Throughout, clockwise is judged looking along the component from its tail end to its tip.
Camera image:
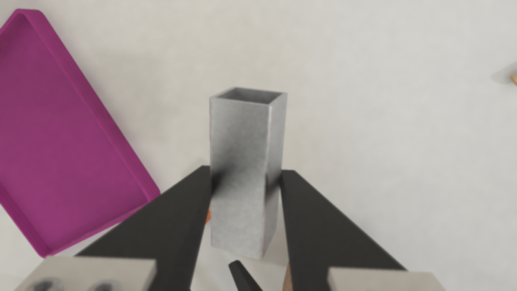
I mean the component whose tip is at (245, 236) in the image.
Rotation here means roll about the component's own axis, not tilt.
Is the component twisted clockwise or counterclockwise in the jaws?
Clockwise
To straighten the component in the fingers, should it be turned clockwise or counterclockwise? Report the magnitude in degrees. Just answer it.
Counterclockwise, 19 degrees
